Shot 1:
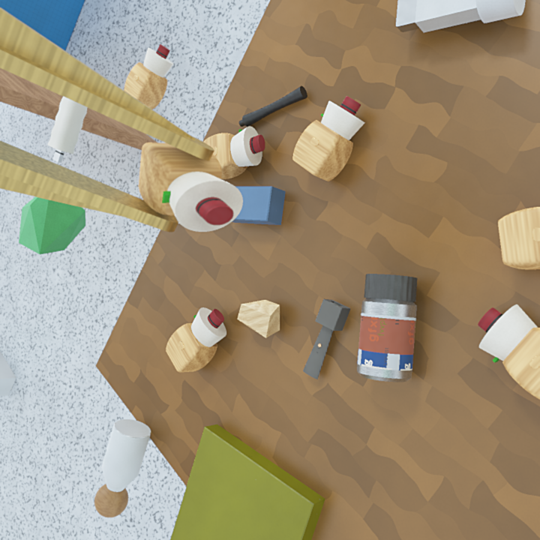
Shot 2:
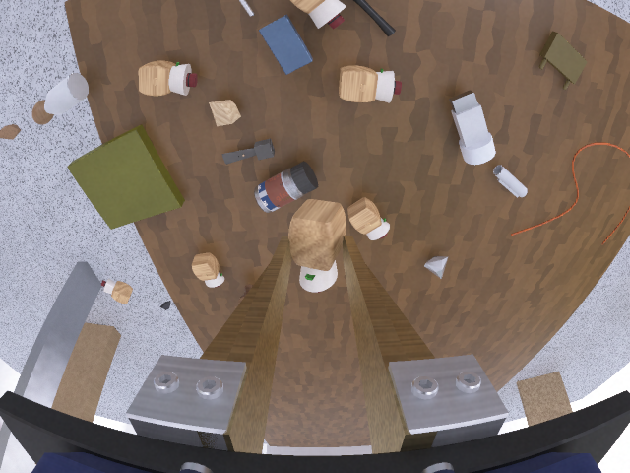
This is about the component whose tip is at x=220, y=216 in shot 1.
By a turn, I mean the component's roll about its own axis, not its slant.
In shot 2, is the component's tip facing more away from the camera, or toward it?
Away

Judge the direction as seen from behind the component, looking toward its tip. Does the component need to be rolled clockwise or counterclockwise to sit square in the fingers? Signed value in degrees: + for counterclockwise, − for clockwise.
20

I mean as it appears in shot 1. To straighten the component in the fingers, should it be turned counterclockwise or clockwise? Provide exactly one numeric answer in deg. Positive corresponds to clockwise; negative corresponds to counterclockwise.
20
